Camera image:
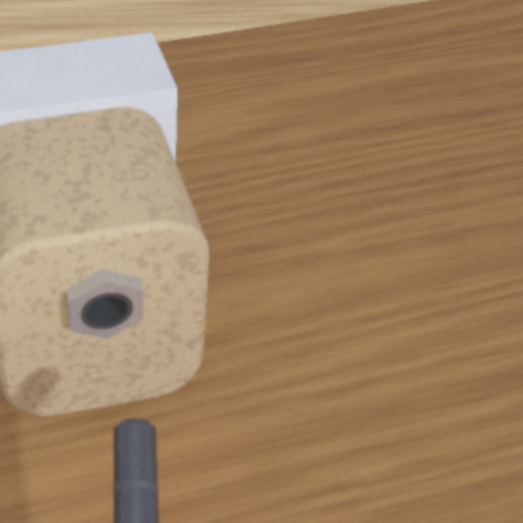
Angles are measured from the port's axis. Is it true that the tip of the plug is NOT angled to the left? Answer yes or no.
yes

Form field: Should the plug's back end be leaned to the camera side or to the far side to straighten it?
The back end should be leaned 15° to the camera side.

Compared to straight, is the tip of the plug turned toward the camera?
Yes

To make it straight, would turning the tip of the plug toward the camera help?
No
